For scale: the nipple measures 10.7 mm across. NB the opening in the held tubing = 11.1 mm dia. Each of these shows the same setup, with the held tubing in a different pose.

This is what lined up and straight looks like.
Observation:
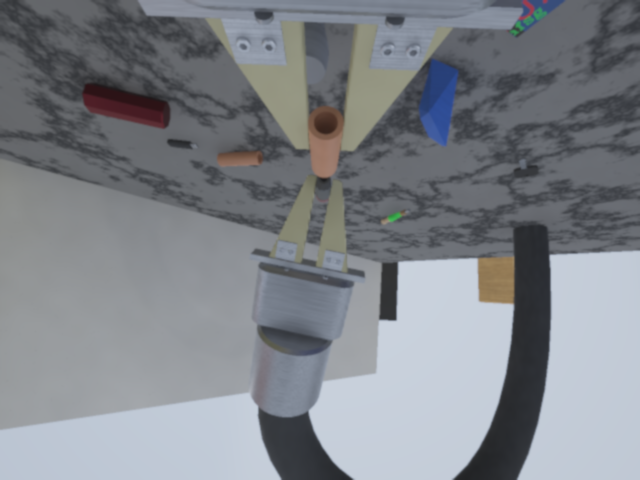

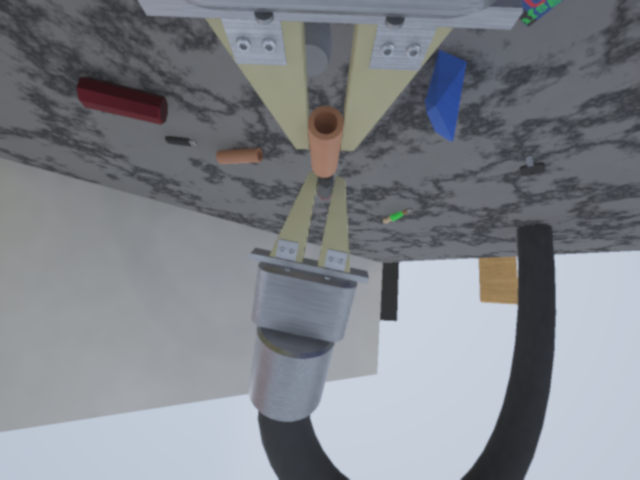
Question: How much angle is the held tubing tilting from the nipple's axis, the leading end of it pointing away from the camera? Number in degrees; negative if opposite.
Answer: 0.0
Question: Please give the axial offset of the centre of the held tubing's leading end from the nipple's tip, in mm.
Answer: 19 mm

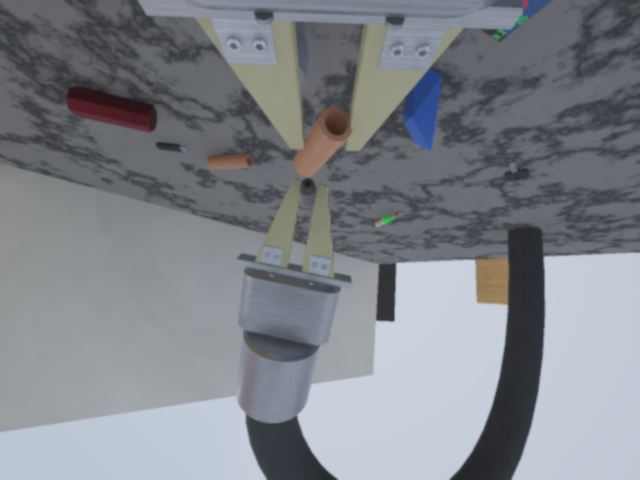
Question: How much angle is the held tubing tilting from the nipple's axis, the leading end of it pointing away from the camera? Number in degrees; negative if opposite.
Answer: 2.9
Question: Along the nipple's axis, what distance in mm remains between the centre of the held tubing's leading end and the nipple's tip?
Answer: Hard to tell from this far: about 15 to 37 mm. A closer look would help.

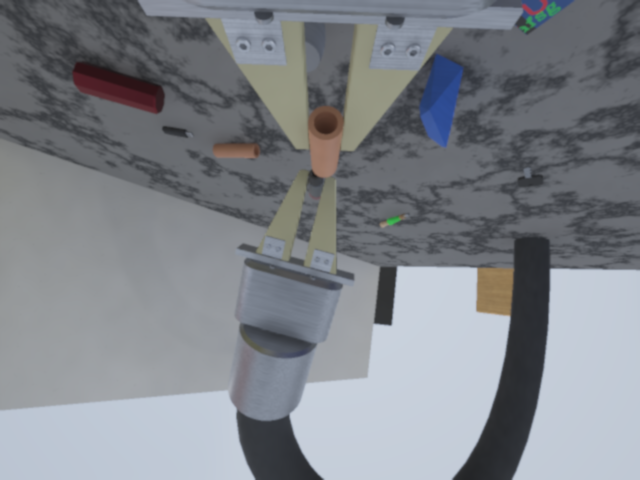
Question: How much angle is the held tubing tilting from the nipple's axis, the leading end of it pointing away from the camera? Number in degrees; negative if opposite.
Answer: 0.0
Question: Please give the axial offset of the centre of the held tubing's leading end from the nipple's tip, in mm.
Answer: 17 mm

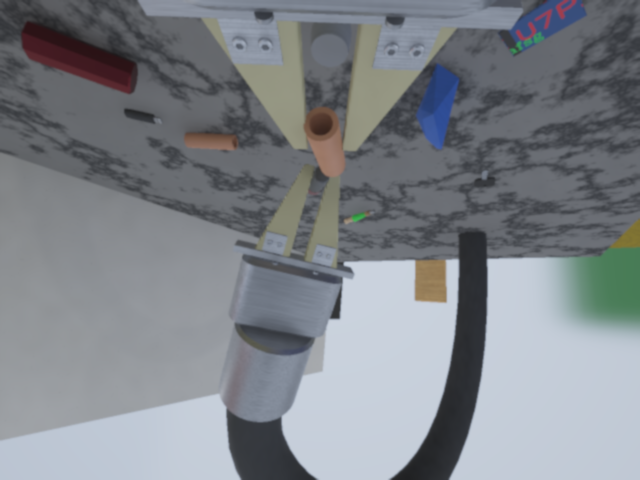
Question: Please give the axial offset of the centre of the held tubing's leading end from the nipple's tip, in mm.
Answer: 19 mm

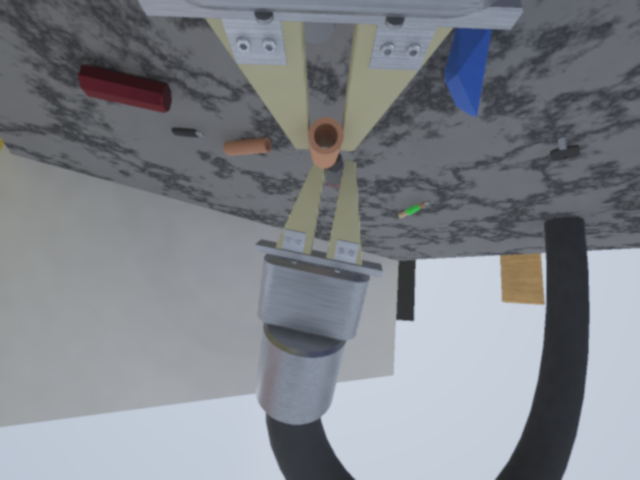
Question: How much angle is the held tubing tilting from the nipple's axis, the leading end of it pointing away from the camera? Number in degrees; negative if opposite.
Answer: 13.1
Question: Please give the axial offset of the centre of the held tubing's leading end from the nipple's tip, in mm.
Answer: 2 mm

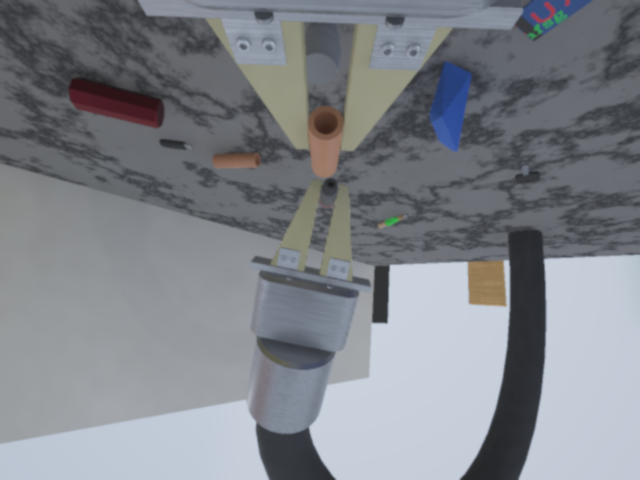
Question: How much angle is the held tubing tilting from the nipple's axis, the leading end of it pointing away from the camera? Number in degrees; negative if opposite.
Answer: 0.7
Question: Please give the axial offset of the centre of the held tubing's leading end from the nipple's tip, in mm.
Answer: 17 mm

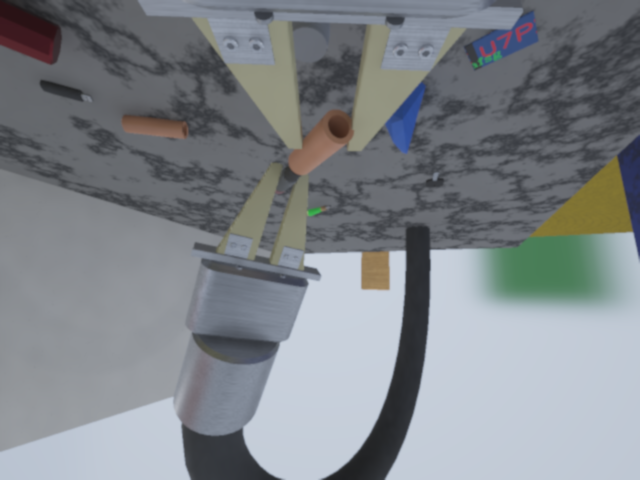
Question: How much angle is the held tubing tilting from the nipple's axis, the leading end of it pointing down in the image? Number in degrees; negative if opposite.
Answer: 0.0
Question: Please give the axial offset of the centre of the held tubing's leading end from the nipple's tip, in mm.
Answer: 11 mm
